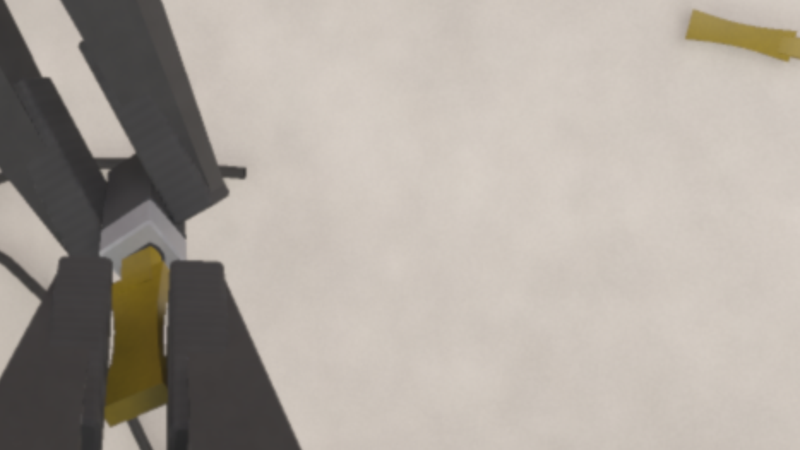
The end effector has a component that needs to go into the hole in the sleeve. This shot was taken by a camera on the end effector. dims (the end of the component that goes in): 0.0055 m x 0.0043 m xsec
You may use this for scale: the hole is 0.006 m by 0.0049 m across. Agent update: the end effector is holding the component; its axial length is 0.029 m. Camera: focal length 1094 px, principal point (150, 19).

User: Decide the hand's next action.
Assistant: Twist the component 9 degrees counterclockwise, as seen from its back end. Then slide it straight in.
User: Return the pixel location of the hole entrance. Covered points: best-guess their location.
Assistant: (143, 260)
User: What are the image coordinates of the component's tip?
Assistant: (141, 260)
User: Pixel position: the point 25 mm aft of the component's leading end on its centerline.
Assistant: (137, 382)
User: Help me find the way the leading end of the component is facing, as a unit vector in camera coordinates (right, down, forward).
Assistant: [0.01, -0.35, 0.94]
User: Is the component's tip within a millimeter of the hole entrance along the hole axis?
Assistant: yes
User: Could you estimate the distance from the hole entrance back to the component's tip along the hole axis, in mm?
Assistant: 0.2 mm
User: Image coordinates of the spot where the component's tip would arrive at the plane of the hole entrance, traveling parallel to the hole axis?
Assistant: (141, 260)
